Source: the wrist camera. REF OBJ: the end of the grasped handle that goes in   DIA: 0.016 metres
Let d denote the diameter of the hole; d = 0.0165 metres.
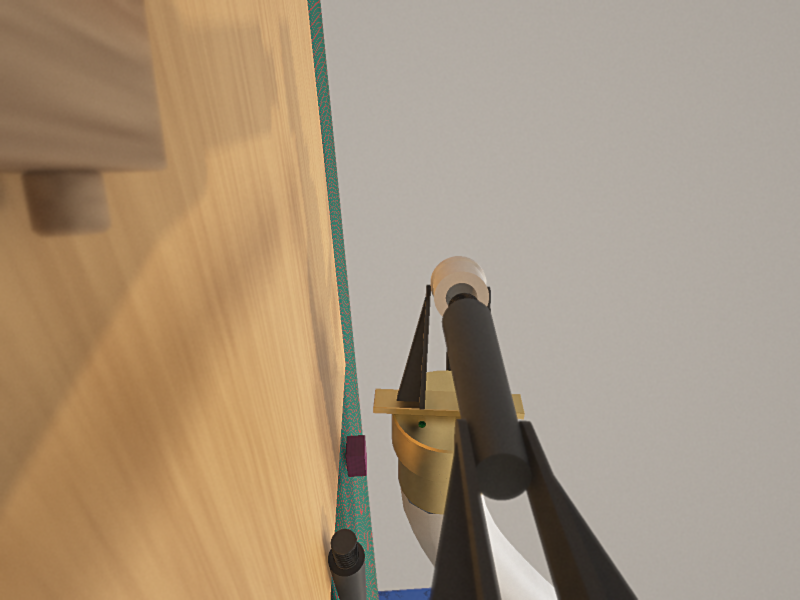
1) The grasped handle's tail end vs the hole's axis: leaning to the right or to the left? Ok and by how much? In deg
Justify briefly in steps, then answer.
Tip at (463, 307)
50 mm back along its center line: (473, 352)
If it were straight, that would be at (474, 352)
The difference has a component of 0.4 px to the left
At about 2.6 px/mm, that's 0.4 / 2.6 = 0.2 mm
Its tail end leans asin(0.2 / 50) = 0° that way
Answer: 0°

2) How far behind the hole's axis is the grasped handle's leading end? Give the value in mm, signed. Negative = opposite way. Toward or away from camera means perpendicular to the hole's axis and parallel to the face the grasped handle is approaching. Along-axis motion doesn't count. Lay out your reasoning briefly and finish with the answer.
Tip at (463, 307), hole at (461, 297)
Gap along the axis ≈ 19.7 mm
Pushed straight in, it lands at (460, 294)
Its miss has a component of 3.8 px toward the viewer
Scale that way ≈ 1.8 px/mm
Offset = 3.8 / 1.8 = 2.1 mm
Answer: -2.1

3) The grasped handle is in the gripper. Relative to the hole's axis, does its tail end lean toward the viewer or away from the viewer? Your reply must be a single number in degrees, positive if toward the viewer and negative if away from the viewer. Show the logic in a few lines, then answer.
If it were straight, the grasped handle would be seen about 21° from end-on
It's seen about 21° from end-on
Its tail end leans 21 - 21 = 0°
Answer: 0

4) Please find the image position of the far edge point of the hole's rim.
(464, 312)

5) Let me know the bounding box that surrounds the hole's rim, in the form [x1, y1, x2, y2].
[445, 282, 477, 312]

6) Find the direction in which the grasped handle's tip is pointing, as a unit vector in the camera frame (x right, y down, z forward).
[0.04, -0.33, 0.94]

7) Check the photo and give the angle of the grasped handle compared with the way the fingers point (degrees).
3

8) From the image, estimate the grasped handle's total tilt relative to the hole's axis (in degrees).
0
